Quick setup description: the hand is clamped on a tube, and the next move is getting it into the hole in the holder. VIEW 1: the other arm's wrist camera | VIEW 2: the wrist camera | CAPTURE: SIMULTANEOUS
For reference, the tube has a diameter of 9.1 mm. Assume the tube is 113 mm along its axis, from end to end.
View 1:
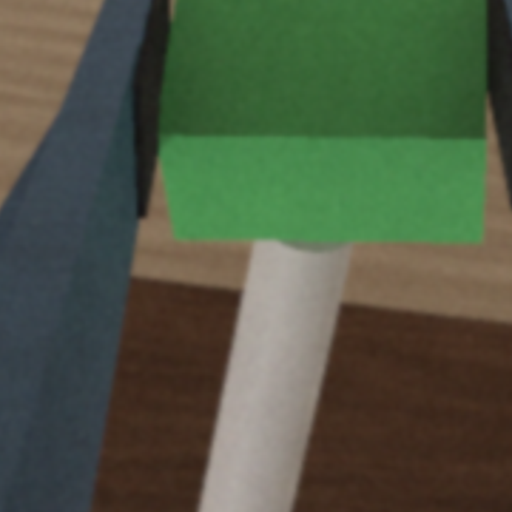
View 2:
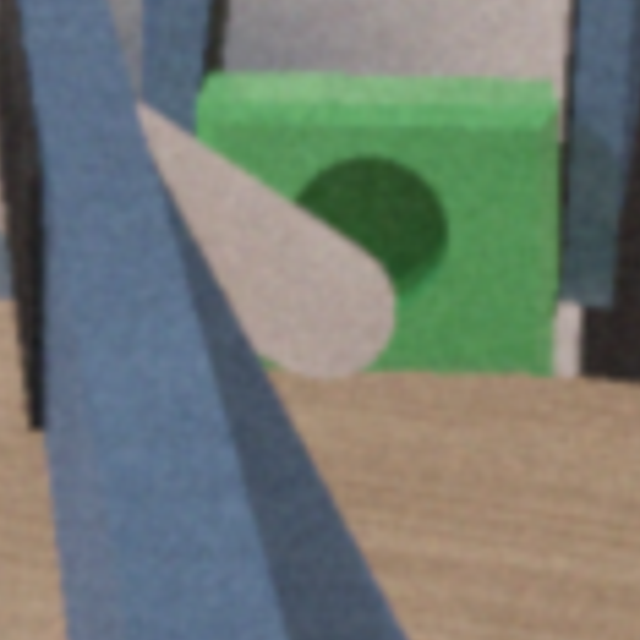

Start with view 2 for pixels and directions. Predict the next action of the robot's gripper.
Tilt the tube's back end 11 degrees right and 18 degrees down in the image, pivoting on its tip. Shift the tube 2.5 mm right and 2.6 mm up in the image. Then push it straight in.
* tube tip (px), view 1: (308, 219)
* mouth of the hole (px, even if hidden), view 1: (328, 157)
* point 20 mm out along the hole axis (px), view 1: (336, 279)
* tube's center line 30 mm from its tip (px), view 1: (258, 451)
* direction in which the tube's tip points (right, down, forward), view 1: [0.21, -0.86, -0.46]
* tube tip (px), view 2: (327, 310)
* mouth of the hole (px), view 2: (368, 236)
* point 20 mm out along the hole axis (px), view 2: (363, 290)
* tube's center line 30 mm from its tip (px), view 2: (216, 247)
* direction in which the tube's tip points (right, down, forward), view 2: [0.30, 0.24, 0.92]
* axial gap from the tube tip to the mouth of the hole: 13.8 mm
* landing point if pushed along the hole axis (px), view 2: (332, 271)
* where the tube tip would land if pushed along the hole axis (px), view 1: (301, 132)
